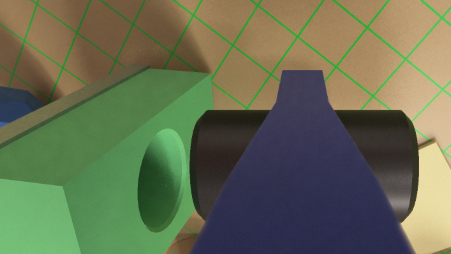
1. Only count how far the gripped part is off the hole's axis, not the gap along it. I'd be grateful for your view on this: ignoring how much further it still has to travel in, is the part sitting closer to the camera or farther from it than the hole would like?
closer
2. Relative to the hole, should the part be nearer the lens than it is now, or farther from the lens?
Farther
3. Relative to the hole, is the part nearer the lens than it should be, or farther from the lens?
Nearer
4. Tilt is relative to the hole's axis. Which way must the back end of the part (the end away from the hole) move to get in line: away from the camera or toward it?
Toward it
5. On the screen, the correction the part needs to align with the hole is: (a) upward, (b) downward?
(b) downward
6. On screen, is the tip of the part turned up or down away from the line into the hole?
down
